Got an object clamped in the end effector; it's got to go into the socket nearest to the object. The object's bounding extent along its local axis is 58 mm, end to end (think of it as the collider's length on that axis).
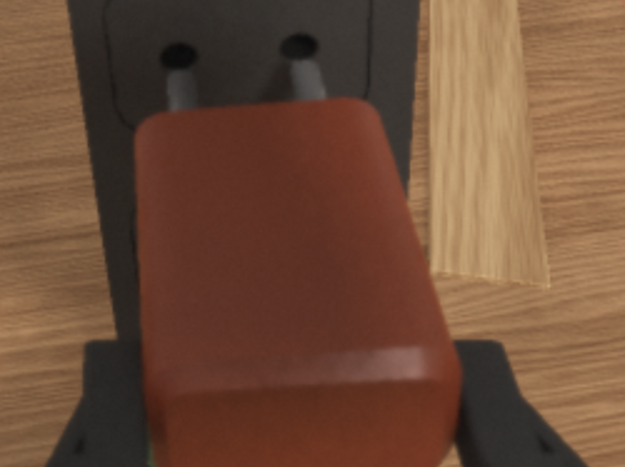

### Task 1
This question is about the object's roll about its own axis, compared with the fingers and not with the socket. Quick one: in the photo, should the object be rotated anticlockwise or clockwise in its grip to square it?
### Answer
It should be rotated clockwise in its grip.
